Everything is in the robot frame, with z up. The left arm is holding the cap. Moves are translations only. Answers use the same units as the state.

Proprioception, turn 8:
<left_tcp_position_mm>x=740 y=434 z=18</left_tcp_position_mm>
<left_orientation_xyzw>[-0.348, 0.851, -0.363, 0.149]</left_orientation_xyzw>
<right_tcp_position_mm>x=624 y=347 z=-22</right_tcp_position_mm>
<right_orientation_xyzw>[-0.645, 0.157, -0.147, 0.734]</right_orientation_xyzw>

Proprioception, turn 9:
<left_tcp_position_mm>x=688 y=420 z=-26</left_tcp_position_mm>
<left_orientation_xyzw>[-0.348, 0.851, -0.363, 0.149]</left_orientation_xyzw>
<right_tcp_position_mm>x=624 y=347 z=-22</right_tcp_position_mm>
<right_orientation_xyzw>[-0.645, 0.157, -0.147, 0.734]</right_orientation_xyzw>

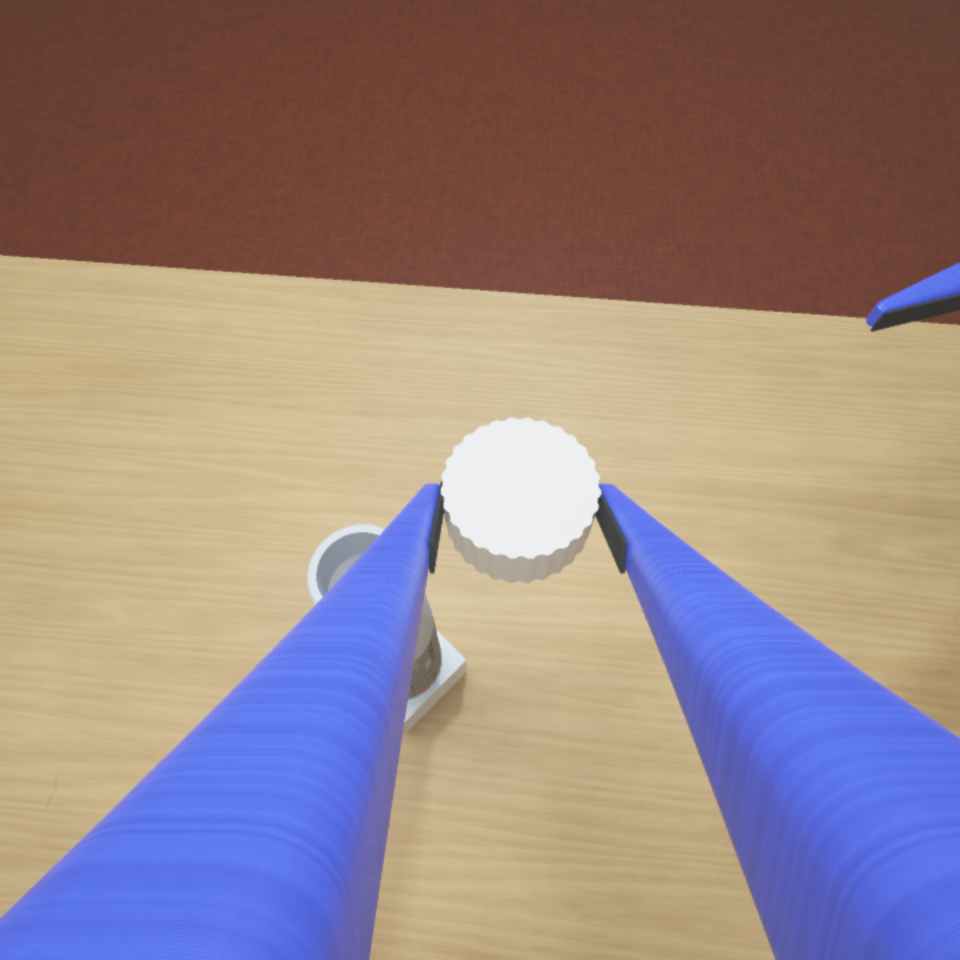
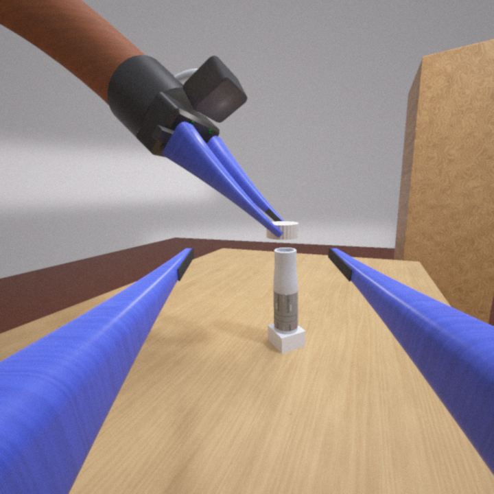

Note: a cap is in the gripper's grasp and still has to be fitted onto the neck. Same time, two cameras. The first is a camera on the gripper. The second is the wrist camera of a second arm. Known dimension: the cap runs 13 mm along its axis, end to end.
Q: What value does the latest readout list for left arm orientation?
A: [-0.348, 0.851, -0.363, 0.149]
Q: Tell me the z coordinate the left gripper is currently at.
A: -26
